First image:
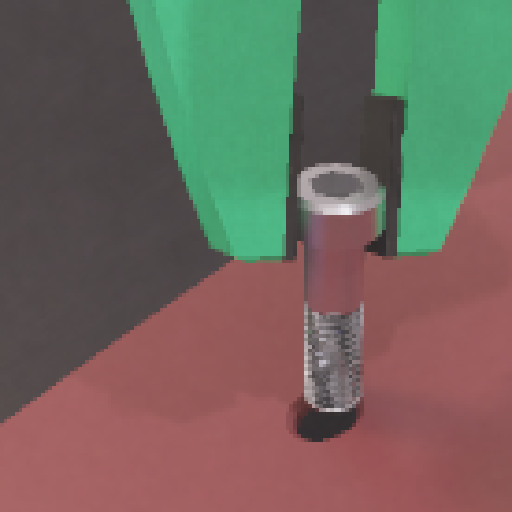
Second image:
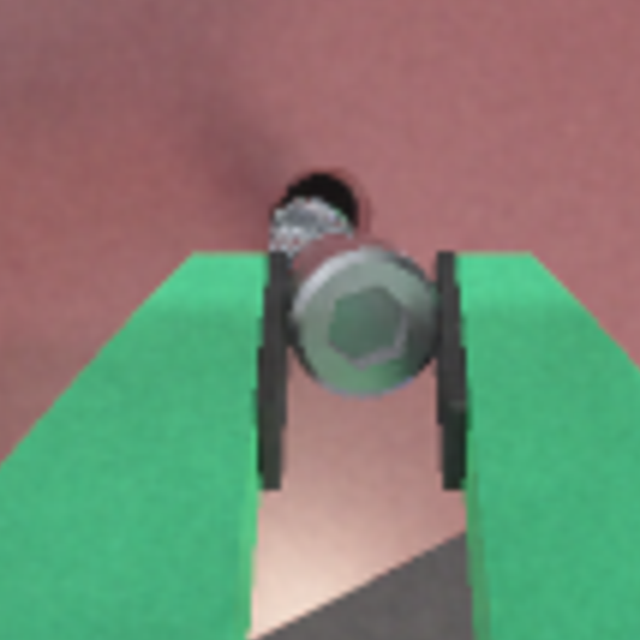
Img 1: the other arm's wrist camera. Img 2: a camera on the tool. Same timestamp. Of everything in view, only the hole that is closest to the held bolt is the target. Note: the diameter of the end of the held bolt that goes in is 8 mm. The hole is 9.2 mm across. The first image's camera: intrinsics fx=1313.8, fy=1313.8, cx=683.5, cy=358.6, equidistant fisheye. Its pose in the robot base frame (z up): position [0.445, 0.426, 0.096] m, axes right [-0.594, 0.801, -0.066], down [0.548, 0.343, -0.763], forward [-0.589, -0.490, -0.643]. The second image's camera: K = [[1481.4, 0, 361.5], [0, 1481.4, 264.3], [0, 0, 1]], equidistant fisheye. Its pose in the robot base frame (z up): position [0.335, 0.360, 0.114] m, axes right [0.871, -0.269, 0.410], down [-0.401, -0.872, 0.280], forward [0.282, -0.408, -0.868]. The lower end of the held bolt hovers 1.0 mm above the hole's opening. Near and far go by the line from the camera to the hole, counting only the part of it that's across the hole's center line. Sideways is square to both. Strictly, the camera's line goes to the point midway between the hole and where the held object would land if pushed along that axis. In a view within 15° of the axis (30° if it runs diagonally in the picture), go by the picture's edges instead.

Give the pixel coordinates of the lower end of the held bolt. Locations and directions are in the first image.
(332, 396)

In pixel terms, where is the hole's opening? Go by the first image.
(324, 412)

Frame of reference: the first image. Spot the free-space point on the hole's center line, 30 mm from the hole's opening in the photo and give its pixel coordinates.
(268, 231)

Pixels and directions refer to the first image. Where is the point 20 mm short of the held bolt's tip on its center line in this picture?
(334, 272)

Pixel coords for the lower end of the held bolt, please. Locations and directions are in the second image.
(306, 236)

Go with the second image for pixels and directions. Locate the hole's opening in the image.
(321, 220)

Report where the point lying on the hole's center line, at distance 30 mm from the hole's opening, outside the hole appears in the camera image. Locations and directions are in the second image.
(461, 312)

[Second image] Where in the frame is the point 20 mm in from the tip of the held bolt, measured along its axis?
(341, 286)

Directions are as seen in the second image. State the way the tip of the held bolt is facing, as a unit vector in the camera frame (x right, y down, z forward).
[-0.18, -0.24, 0.95]

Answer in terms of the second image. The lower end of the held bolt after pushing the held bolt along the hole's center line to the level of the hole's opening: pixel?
(302, 233)

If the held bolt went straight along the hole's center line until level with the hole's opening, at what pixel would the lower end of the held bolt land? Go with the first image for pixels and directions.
(334, 402)

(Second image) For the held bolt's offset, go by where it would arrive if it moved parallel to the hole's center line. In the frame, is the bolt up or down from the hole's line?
It's down from the line in the frame.

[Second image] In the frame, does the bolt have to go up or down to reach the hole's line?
It has to go up in the frame.

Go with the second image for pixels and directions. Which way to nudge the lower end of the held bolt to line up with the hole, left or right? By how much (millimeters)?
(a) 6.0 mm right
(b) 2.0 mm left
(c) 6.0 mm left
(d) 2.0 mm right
d

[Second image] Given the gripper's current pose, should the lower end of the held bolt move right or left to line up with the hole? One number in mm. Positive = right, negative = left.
2.0
